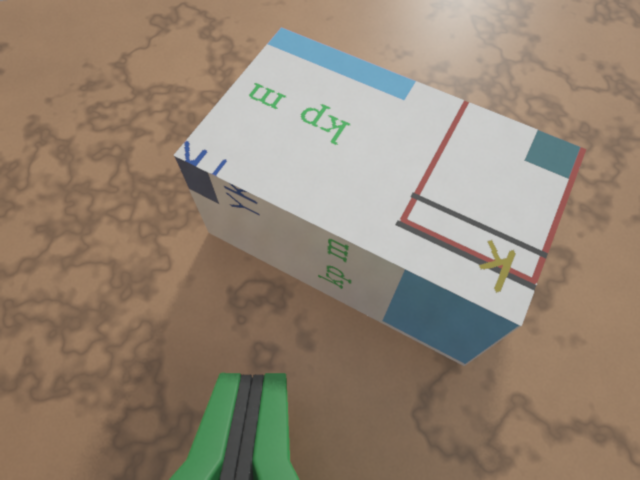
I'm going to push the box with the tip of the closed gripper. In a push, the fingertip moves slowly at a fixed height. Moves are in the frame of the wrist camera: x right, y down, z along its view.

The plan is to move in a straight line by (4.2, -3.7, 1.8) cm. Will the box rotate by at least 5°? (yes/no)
yes

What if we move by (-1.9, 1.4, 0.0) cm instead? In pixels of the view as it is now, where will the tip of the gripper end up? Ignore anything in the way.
(172, 464)

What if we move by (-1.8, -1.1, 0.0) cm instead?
(178, 361)
